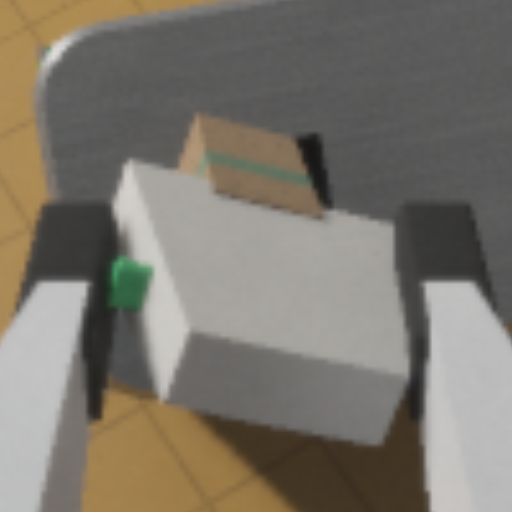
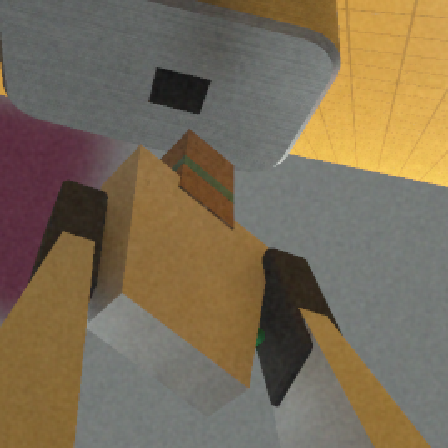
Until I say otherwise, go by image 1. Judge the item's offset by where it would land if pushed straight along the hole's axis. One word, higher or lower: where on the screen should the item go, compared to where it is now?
lower
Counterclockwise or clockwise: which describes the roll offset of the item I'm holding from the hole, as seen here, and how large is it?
Clockwise, 26°.
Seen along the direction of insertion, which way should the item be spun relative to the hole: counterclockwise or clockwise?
It should be spun counterclockwise.
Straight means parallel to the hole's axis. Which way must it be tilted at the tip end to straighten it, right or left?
right
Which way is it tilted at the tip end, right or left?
left
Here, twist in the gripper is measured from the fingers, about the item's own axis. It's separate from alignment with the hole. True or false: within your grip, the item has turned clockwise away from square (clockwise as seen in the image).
True
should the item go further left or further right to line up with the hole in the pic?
further right
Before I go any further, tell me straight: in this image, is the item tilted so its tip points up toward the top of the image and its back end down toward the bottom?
Yes
